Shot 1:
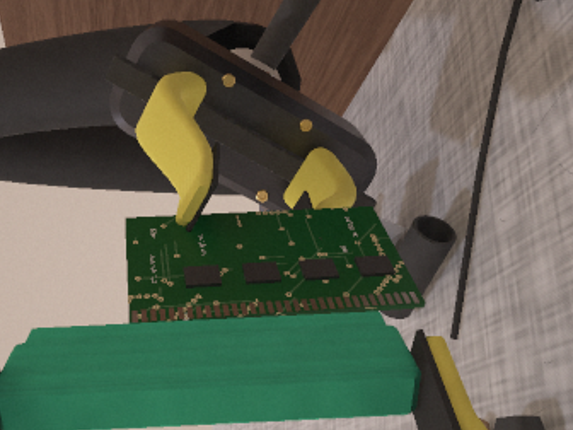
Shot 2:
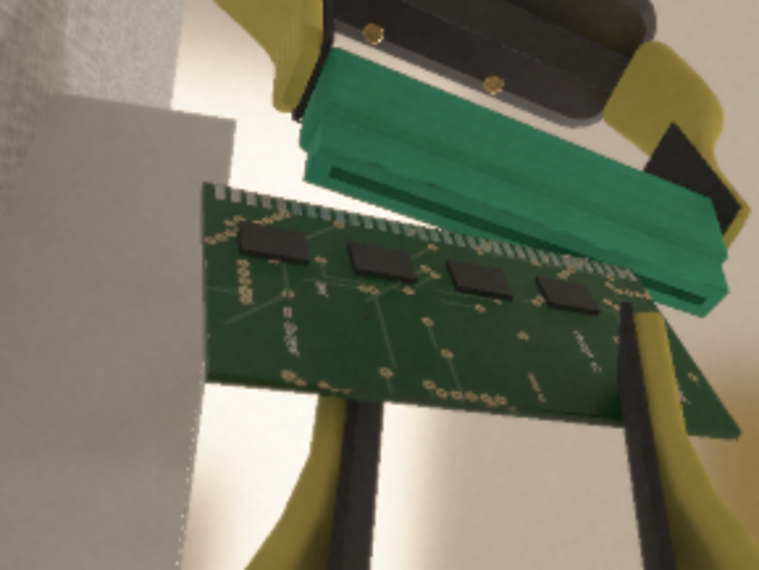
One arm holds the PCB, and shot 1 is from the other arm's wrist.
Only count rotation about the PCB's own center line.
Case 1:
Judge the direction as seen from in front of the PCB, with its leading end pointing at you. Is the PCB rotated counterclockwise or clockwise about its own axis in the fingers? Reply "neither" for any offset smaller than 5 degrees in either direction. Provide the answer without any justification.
counterclockwise

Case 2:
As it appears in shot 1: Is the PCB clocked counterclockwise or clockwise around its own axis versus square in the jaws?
counterclockwise

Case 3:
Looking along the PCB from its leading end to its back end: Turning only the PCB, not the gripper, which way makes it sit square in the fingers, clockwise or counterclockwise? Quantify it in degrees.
clockwise, 26 degrees

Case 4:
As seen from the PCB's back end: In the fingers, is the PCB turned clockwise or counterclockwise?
clockwise
